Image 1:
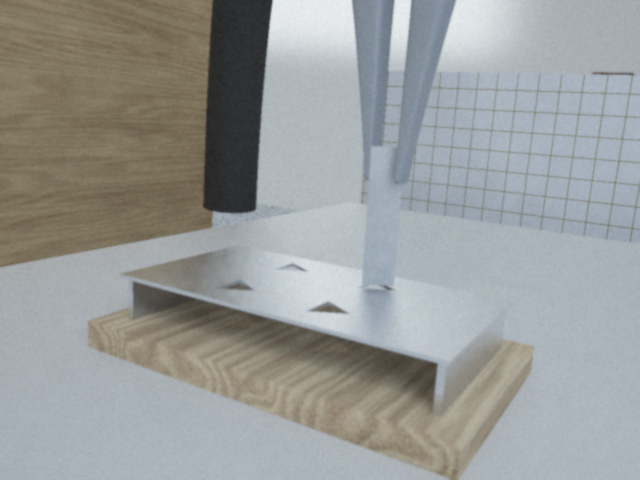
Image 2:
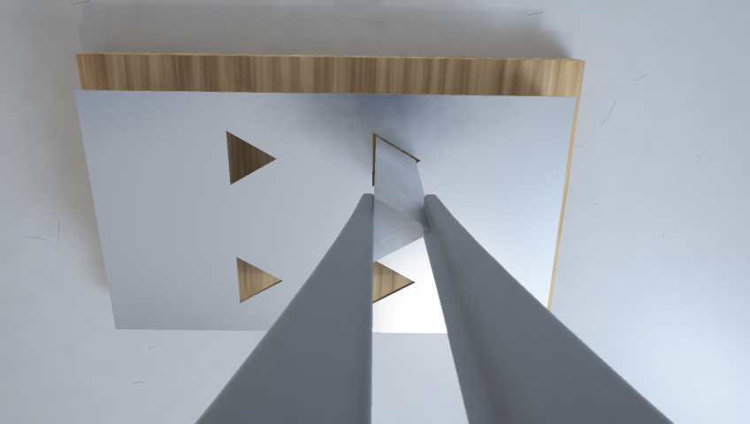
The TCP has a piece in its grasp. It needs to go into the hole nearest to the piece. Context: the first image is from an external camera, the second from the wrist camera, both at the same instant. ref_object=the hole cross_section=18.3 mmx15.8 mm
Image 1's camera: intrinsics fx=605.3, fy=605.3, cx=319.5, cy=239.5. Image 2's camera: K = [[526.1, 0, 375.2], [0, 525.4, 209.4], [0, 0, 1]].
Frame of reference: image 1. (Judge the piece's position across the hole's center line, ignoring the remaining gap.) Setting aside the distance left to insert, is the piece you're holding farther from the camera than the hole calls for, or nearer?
Farther

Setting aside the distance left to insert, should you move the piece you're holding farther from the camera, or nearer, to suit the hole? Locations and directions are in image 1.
Nearer

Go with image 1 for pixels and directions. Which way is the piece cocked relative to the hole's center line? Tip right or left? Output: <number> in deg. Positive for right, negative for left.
0
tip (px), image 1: [376, 282]
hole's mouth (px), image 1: [376, 285]
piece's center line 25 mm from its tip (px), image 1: [380, 230]
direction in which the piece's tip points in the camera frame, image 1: [-0.05, 0.98, 0.20]
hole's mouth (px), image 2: [388, 160]
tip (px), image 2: [389, 159]
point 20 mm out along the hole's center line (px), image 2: [390, 176]
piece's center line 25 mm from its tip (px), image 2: [390, 180]
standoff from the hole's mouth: 1.5 mm
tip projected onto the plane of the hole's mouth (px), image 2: [388, 158]
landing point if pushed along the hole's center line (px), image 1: [376, 285]
